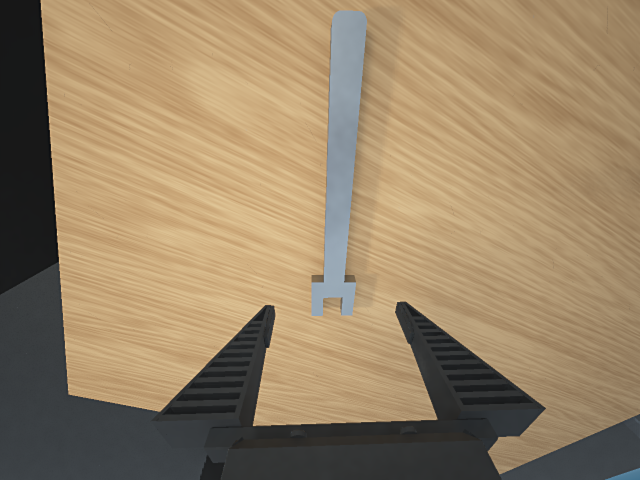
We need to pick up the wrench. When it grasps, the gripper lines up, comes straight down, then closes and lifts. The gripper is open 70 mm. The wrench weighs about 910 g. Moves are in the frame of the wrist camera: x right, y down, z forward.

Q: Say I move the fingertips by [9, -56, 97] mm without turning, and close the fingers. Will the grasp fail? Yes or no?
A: Yes

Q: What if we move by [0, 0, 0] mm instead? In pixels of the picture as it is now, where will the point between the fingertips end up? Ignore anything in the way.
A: [336, 308]

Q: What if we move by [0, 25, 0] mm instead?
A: [335, 351]

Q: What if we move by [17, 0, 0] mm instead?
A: [364, 308]

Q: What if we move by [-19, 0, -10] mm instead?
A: [300, 314]

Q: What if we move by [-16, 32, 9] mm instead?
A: [309, 354]

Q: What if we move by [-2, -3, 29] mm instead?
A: [329, 291]

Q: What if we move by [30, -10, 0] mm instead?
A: [388, 291]
